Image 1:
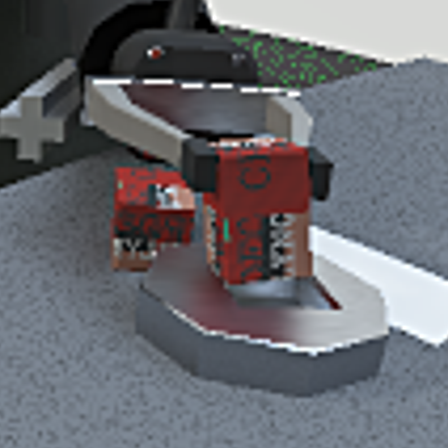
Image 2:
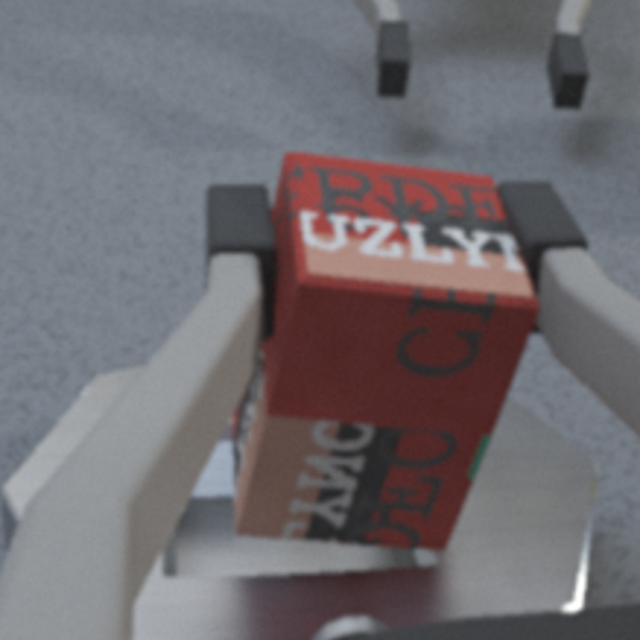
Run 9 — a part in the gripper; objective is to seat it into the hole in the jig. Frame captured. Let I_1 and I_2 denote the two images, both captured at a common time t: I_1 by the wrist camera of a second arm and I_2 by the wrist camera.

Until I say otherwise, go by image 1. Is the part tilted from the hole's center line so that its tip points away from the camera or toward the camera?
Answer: toward
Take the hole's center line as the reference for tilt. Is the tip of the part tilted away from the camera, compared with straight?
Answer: No
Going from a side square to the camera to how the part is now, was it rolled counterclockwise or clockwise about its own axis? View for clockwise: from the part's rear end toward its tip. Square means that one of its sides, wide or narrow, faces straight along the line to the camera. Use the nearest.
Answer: counterclockwise
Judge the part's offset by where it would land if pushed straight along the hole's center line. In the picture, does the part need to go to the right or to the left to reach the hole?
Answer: It needs to go to the right.
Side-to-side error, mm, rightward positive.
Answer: -6.4 mm
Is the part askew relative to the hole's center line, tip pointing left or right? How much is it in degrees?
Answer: right, 11°
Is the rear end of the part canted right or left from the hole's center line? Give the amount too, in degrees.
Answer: left, 11°
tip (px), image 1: (258, 270)
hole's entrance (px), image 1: (274, 284)
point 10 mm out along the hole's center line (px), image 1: (279, 258)
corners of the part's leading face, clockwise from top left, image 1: (210, 264), (283, 257), (308, 277), (230, 285)
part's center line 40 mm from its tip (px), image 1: (252, 157)
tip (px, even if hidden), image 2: (332, 474)
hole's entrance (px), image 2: (287, 492)
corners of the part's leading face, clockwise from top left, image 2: (236, 402), (411, 419), (436, 550), (240, 535)
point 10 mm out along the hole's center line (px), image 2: (290, 436)
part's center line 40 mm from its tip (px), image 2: (399, 249)
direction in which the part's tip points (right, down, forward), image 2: [-0.14, 0.88, 0.44]
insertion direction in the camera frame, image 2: [0.00, 0.95, 0.30]
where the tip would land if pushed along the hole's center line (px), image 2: (330, 497)
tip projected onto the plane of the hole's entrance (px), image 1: (256, 281)
